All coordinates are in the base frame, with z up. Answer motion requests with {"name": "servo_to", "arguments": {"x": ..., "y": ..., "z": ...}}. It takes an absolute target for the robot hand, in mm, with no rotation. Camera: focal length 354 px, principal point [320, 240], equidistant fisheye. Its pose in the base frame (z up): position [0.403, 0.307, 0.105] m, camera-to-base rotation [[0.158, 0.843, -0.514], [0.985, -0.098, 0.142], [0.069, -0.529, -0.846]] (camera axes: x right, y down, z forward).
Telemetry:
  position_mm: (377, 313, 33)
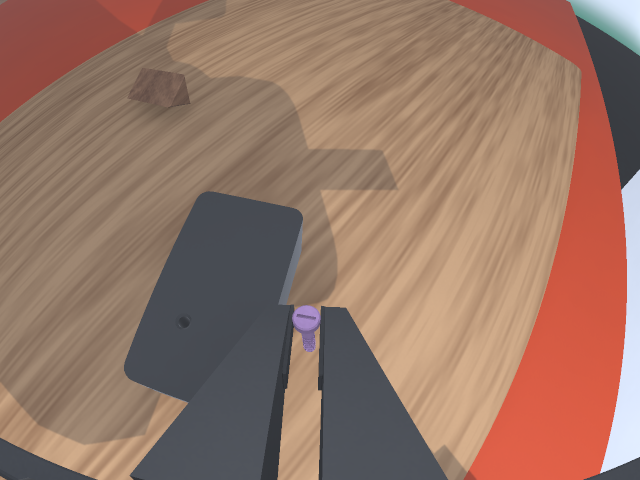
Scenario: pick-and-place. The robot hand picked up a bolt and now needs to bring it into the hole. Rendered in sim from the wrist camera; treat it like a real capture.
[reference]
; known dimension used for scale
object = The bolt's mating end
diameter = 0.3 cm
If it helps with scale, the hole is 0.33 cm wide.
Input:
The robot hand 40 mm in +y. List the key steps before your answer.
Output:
Now at (377, 313, 33)
Move by (0, 40, 0)
x: 377 + 0 = 377
y: 313 + 40 = 353
z: 33 + 0 = 33
Answer: {"name": "servo_to", "arguments": {"x": 377, "y": 353, "z": 33}}
